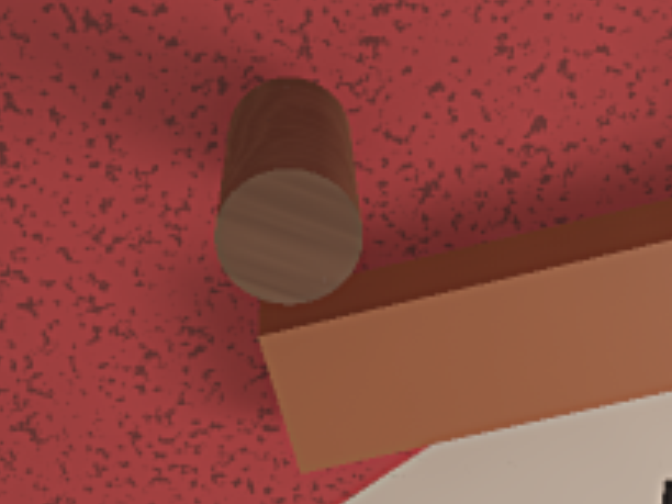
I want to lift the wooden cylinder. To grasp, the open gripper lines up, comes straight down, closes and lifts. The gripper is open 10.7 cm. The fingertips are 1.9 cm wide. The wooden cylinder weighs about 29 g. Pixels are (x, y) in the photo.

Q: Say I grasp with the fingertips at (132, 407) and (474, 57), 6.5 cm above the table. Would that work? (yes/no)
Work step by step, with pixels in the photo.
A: Way in: clear.
Between the pads: nothing. They close 0.2 cm short of it.
Answer: no
